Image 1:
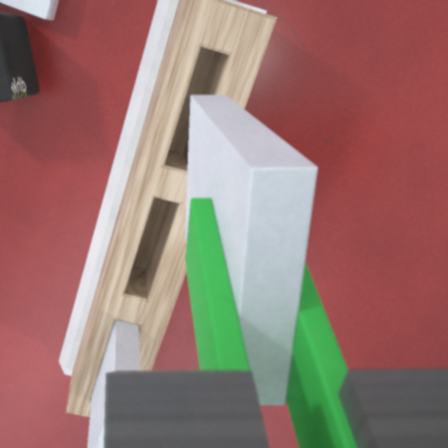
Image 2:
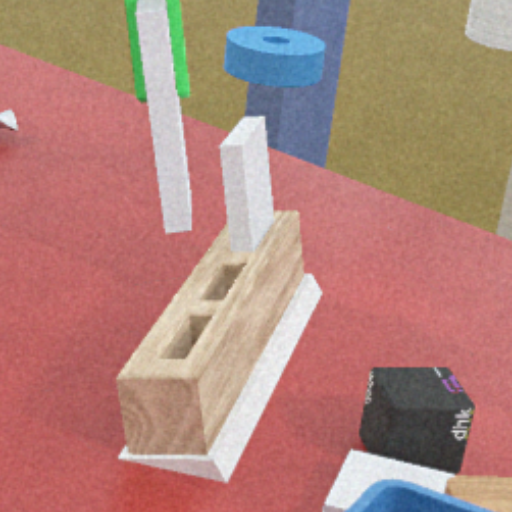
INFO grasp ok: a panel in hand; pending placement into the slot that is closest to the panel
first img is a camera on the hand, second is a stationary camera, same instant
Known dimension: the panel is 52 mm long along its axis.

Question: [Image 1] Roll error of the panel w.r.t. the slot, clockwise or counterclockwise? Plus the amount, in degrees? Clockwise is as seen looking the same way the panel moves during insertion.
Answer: Counterclockwise, 16°
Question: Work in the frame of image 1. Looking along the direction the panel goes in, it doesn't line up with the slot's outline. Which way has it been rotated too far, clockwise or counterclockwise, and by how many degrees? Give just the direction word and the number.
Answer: counterclockwise 16
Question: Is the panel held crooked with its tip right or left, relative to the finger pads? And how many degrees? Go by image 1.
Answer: 0°
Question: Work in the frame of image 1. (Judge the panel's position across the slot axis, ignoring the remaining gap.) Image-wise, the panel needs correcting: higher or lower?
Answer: Higher
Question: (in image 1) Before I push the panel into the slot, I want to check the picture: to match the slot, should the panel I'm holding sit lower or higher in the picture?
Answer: higher
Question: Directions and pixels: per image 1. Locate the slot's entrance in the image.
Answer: (195, 112)
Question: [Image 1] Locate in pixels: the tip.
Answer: (204, 170)
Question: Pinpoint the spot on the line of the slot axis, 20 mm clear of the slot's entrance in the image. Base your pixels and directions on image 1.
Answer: (207, 128)
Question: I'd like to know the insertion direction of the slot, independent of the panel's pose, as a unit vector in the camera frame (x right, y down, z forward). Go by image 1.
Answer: [-0.02, -0.38, 0.92]
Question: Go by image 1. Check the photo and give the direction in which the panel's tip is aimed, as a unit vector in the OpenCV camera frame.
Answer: [-0.02, -0.38, 0.92]
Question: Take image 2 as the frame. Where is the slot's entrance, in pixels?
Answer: (186, 334)
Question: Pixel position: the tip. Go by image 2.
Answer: (178, 214)
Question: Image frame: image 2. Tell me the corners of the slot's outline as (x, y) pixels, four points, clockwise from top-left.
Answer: (188, 312), (213, 312), (184, 357), (157, 357)
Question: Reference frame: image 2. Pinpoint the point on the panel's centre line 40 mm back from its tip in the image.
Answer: (157, 50)
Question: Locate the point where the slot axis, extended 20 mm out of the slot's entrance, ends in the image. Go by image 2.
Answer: (176, 260)
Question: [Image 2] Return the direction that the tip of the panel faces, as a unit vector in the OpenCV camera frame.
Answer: [0.12, 0.85, 0.52]
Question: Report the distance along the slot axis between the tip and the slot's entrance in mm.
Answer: 29.8 mm
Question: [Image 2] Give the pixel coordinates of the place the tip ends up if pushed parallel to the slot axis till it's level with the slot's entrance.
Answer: (192, 324)
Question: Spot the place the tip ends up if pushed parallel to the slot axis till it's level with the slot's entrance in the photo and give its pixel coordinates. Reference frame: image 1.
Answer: (187, 138)
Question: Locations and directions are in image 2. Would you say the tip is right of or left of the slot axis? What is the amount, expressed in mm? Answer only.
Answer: Right, 2.0 mm
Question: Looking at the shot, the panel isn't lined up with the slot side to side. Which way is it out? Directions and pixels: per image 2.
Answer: Right
